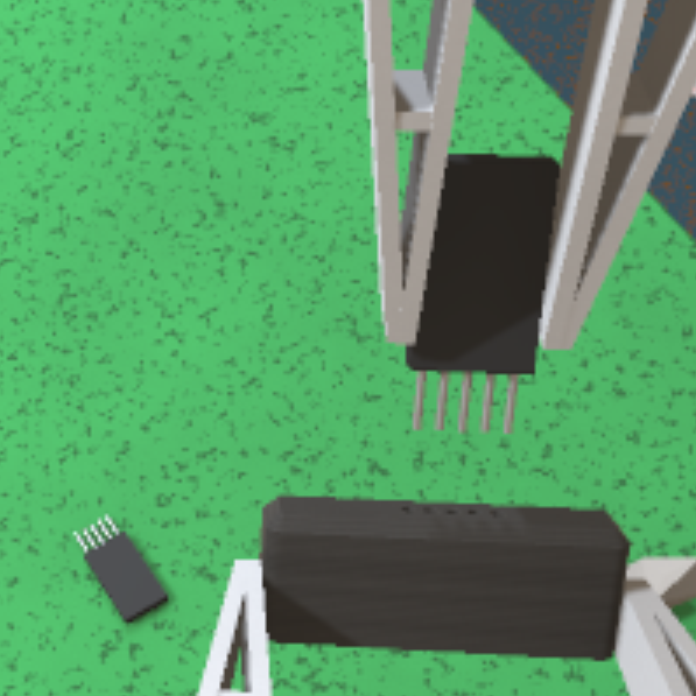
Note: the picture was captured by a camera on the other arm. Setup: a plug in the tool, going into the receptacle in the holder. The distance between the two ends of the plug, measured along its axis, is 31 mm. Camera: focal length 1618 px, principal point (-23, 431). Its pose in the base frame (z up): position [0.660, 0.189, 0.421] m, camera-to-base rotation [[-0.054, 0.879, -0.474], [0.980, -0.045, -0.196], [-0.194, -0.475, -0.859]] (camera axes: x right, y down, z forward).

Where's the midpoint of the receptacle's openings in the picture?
(453, 511)
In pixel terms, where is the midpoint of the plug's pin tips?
(461, 430)
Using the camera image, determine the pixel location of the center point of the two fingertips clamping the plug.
(473, 326)
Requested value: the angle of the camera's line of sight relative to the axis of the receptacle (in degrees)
68.4°
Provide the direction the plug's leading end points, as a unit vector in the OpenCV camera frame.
[0.00, 0.94, 0.34]
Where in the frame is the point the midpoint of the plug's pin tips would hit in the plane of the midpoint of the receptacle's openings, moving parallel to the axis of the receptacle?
(453, 511)
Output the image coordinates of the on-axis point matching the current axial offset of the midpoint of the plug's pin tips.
(461, 430)
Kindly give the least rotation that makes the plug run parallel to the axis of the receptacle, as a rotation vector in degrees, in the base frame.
[0, 0, 0]
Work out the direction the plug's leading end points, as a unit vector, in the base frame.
[0.67, -0.11, -0.74]
